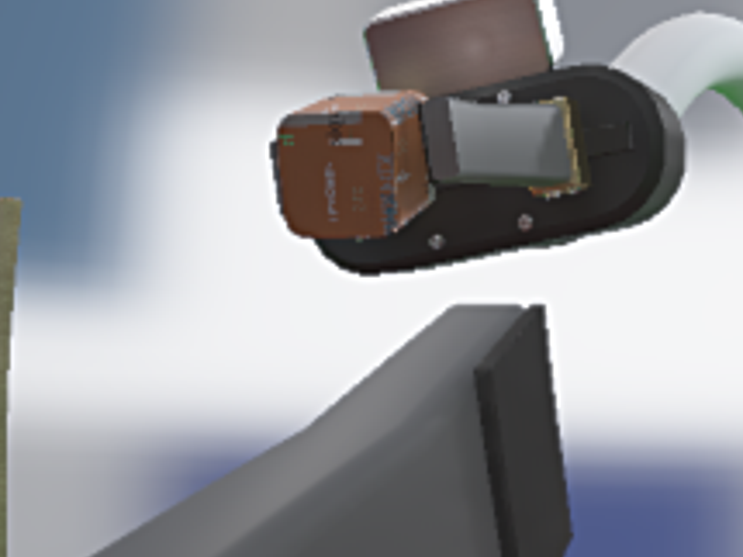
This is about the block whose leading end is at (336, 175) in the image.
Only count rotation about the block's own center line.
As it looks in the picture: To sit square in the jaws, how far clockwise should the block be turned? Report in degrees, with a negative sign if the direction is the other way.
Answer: -11

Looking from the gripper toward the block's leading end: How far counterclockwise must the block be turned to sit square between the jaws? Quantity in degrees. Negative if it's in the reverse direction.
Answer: -11

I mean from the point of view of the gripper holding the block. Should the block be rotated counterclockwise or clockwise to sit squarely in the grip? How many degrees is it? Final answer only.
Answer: Clockwise, 11°
